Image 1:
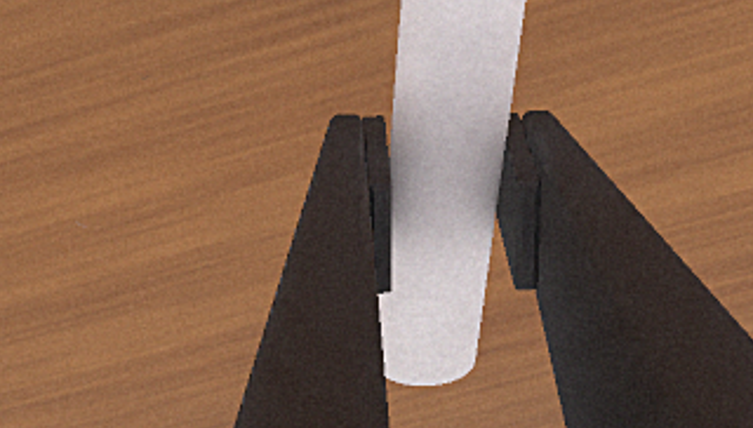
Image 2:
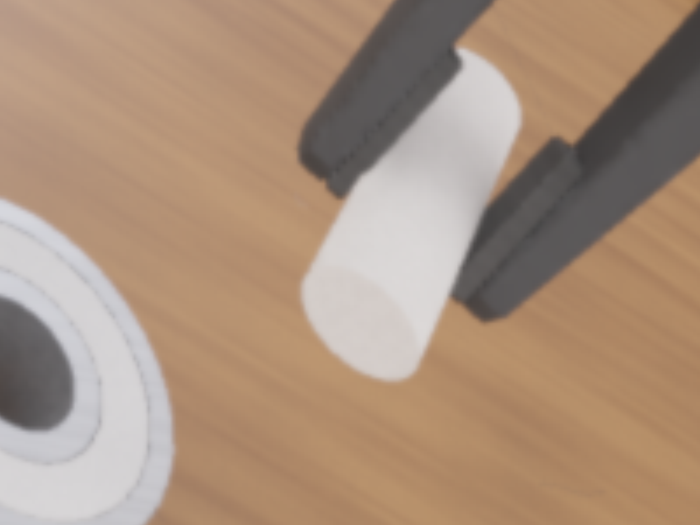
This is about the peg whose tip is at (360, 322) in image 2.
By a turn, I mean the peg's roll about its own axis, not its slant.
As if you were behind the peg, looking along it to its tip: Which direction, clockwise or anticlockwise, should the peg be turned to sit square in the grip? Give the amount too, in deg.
clockwise, 4°
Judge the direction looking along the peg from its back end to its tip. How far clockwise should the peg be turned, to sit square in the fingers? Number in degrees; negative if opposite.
4
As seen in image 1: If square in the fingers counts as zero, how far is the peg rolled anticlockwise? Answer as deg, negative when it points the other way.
4
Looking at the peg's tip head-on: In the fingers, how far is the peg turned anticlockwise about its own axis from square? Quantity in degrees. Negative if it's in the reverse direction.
-4
